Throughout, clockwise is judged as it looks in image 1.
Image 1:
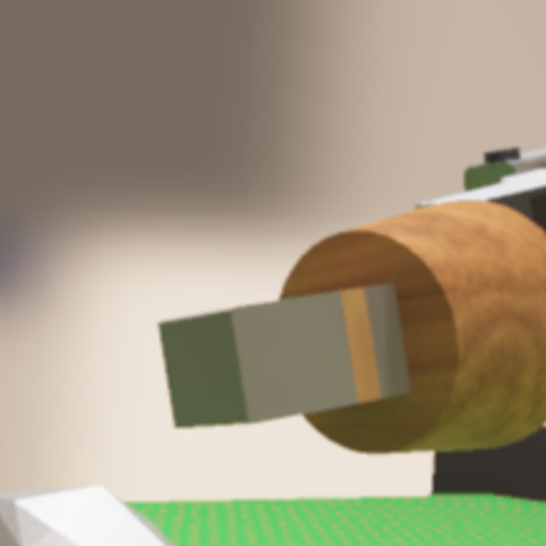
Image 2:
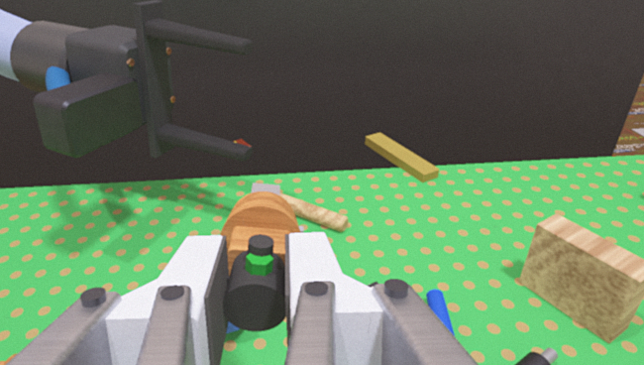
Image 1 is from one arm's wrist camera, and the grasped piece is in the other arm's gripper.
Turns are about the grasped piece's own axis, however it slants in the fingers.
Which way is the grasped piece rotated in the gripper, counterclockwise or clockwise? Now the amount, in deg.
Counterclockwise, 7.4 deg
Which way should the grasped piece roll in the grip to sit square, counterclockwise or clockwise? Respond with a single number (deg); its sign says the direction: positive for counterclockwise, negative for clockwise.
-7.4
